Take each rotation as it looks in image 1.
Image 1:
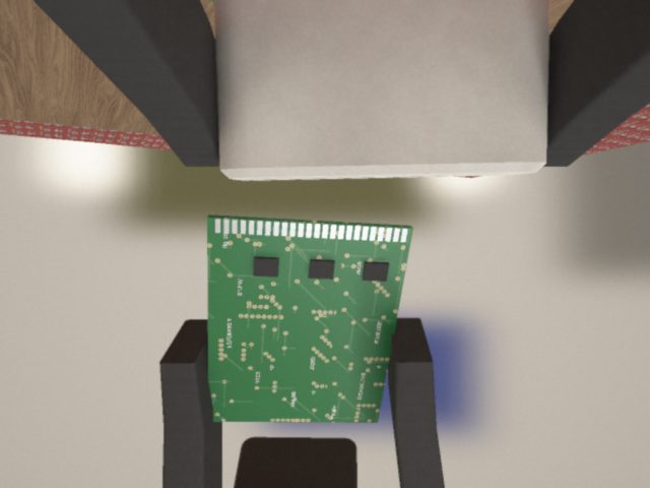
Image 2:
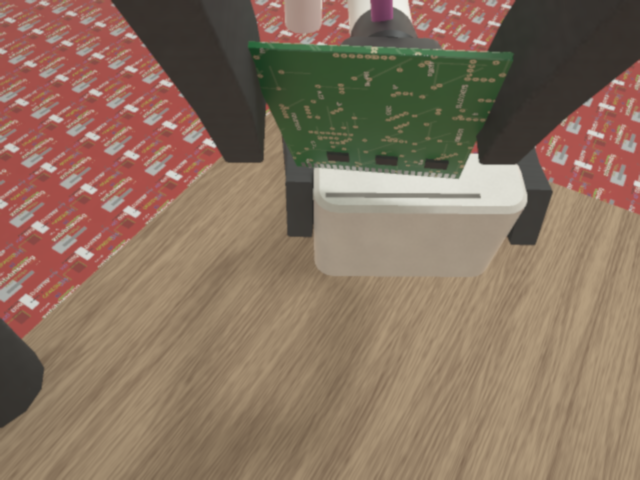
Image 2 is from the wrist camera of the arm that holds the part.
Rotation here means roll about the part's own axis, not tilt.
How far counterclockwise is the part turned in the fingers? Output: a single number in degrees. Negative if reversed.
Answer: +7

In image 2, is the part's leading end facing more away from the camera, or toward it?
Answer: away
